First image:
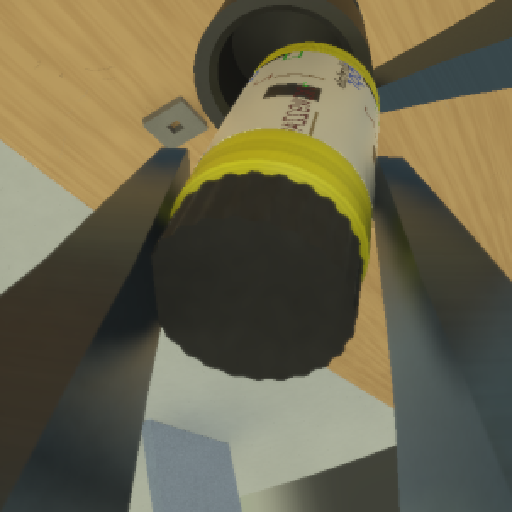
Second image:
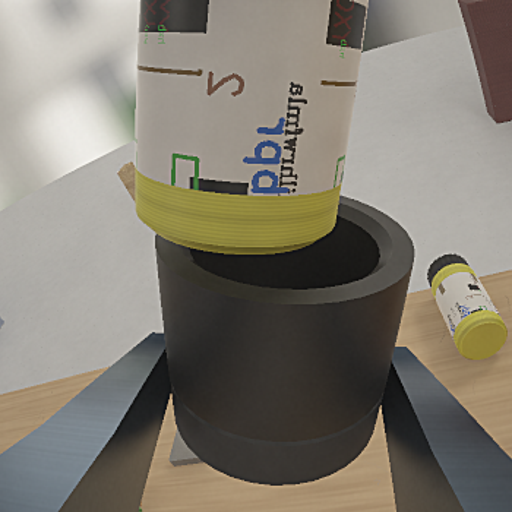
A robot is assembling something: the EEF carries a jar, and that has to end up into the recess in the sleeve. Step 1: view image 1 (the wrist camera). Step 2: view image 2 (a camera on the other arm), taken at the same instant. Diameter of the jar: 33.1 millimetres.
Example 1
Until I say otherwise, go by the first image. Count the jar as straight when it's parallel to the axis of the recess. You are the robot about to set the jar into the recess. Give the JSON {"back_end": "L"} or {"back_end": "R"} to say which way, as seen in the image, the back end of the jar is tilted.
{"back_end": "L"}
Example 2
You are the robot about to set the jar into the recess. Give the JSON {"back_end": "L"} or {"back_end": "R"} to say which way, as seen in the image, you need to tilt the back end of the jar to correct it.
{"back_end": "R"}
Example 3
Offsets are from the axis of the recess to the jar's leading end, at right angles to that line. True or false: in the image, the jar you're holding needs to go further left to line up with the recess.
True
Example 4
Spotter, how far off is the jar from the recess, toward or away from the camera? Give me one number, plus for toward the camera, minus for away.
-4.0 mm
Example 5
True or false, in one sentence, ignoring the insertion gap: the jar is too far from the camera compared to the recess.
True, it is too far from the camera.
